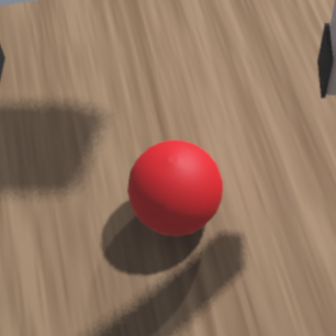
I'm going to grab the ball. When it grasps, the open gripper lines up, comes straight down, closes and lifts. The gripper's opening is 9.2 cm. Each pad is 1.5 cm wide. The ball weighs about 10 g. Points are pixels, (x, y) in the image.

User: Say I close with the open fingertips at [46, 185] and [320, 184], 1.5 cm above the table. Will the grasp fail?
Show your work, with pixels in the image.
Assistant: Way in: clear.
The fingers overlap it by 1.7 cm from their tips.
Width at the pads: 3.1 cm
Once gripped, the pads press on it head-on.
Weight: about 10 g
Center of mass: [175, 188], 0.2 cm horizontally from the middle of where it's gripped
The pads can hold that.
Answer: No
